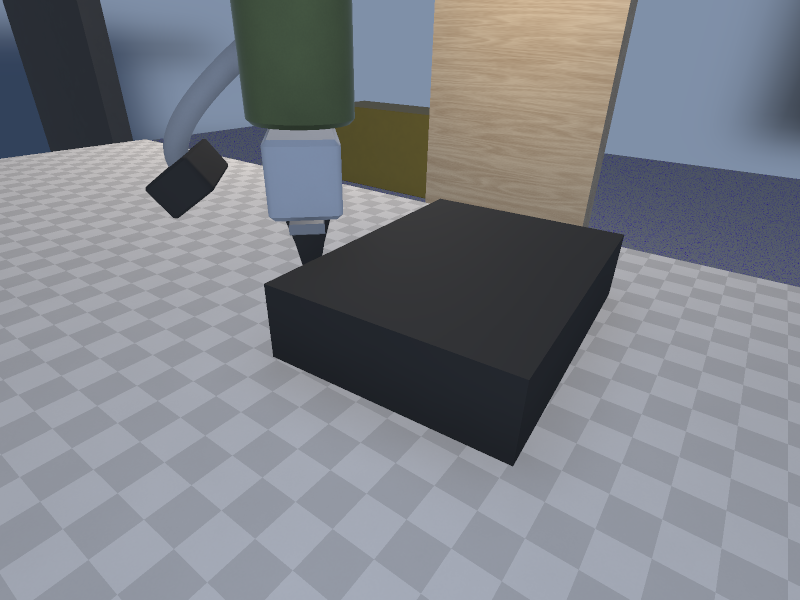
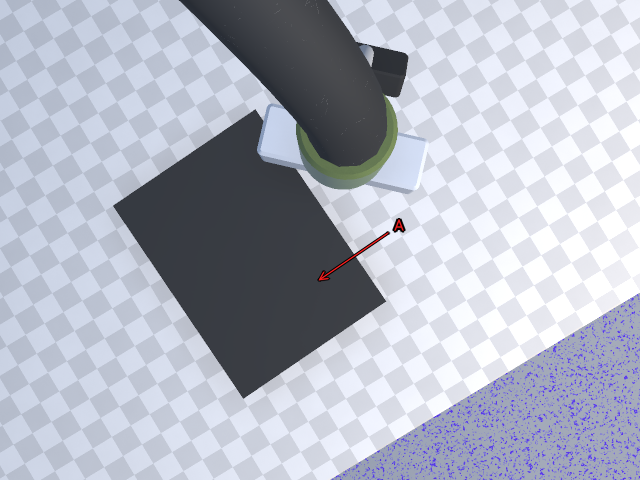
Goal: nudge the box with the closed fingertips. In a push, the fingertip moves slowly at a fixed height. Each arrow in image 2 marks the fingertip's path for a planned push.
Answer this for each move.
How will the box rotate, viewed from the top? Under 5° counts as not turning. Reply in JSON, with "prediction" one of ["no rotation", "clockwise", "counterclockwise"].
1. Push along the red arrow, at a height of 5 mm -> {"prediction": "clockwise"}
